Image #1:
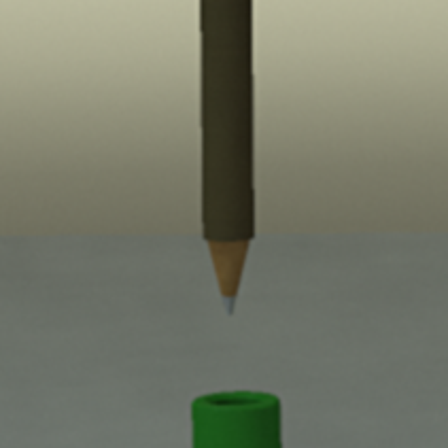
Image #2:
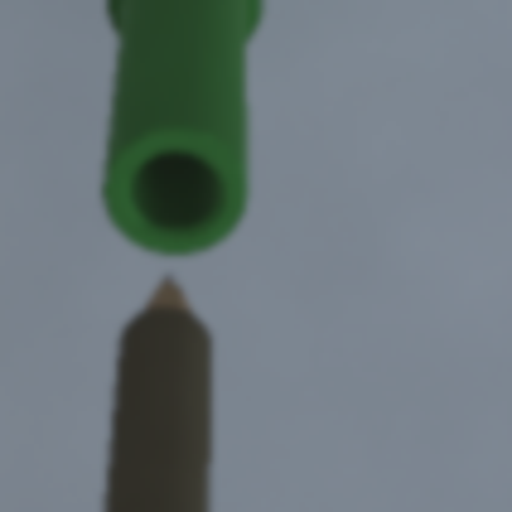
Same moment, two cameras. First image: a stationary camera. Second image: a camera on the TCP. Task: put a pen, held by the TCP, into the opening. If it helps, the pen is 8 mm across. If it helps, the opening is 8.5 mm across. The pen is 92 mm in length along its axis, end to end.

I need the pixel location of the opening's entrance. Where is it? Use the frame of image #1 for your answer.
(235, 399)
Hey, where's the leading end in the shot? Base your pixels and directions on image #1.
(229, 314)
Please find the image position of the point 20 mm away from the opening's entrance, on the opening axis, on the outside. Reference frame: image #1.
(232, 271)
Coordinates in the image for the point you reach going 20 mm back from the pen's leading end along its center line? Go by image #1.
(228, 186)
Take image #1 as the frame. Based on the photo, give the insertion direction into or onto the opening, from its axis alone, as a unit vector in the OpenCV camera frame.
[0.02, 0.99, 0.12]
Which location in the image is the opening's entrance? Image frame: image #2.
(175, 194)
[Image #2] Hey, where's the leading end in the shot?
(169, 275)
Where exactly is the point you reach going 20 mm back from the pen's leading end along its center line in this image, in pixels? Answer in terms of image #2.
(163, 398)
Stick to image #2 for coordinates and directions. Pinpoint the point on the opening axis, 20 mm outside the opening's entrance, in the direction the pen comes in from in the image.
(169, 307)
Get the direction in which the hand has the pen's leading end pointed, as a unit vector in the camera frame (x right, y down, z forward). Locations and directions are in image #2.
[0.00, -0.35, 0.94]
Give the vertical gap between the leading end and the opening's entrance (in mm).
13.1 mm
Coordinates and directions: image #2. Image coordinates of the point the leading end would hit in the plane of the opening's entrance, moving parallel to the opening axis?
(173, 203)
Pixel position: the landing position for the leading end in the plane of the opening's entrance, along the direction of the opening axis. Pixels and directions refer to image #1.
(231, 398)
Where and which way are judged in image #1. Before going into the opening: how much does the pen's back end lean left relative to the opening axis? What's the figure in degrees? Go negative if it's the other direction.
-1
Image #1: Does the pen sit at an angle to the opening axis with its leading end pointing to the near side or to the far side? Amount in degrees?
Far side, 1°
